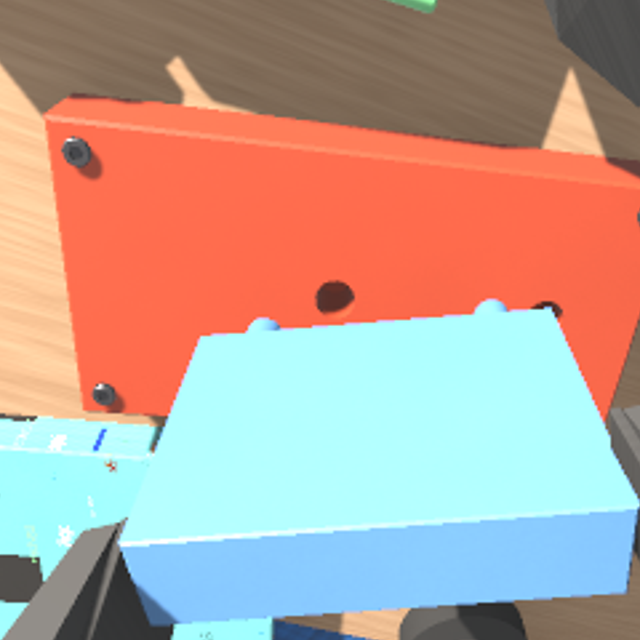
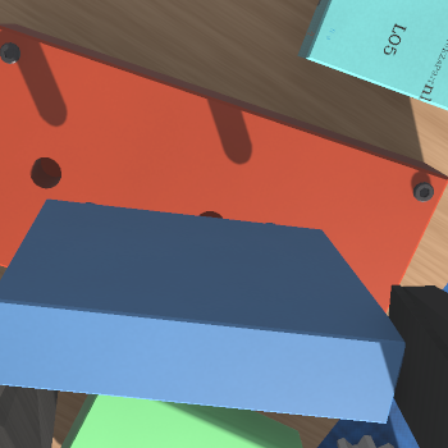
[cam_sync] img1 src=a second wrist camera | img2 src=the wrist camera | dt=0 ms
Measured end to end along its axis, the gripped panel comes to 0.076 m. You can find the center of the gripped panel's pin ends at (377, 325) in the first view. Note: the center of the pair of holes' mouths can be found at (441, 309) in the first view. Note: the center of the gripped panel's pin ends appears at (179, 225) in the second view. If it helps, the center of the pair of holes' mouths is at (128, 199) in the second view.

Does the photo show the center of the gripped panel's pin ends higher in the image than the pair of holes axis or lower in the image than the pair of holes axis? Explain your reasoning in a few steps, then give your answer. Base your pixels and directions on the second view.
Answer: Leading end at (179, 225), pair of holes at (128, 199)
Gap along the axis ≈ 10.2 mm
Pushed straight in, it lands at (179, 215)
Its miss has a component of 15.0 px toward the bottom of the picture
Scale that way ≈ 3.62 px/mm
Offset = 15.0 / 3.62 = 4.1 mm
Answer: lower

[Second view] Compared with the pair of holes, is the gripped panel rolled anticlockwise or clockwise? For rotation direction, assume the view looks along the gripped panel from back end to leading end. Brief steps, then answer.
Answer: Across its leading end, its midline runs from (75, 214) to (281, 236)
Matched to the pair of holes, that would run from (79, 194) to (276, 255)
So it's rolled about 11° anticlockwise
Answer: anticlockwise

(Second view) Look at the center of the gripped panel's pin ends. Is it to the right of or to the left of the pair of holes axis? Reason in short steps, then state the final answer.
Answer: Leading end at (179, 225), pair of holes at (128, 199)
Gap along the axis ≈ 10.2 mm
Pushed straight in, it lands at (179, 215)
Its miss has a component of 51.2 px to the right
Scale that way ≈ 3.72 px/mm
Offset = 51.2 / 3.72 = 13.8 mm
Answer: right

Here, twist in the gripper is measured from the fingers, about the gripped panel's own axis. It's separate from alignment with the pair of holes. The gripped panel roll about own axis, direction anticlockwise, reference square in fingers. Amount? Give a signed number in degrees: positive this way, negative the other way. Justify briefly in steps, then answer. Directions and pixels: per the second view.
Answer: Across its leading end, its midline runs from (75, 214) to (281, 236)
Square in the fingers, that would run from (75, 228) to (283, 222)
So it's rolled about 8° clockwise
Answer: -8

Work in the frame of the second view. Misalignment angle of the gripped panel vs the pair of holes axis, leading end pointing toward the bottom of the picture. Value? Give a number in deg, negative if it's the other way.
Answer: -1

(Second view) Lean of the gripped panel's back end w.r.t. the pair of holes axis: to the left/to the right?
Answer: right
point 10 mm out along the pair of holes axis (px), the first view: (447, 329)
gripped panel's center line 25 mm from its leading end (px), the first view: (378, 382)
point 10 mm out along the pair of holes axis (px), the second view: (125, 209)
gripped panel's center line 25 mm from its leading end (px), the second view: (182, 257)
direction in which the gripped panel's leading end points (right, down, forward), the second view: [0.00, -0.35, 0.94]
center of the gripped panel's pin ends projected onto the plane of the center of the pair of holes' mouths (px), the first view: (375, 305)
